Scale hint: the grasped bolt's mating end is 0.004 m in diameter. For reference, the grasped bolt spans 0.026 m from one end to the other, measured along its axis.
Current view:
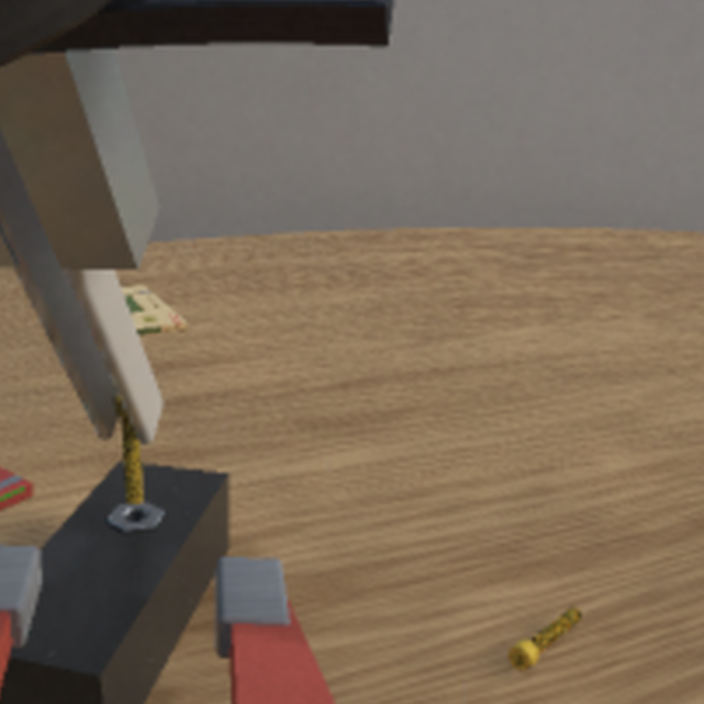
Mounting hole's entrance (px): (135,514)
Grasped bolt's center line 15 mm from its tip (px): (131,441)
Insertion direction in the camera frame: [0.00, 0.87, 0.49]
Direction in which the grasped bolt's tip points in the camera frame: [0.00, 0.87, 0.50]
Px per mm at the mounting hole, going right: 4.3
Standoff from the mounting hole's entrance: 3.7 mm
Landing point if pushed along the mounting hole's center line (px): (135,514)
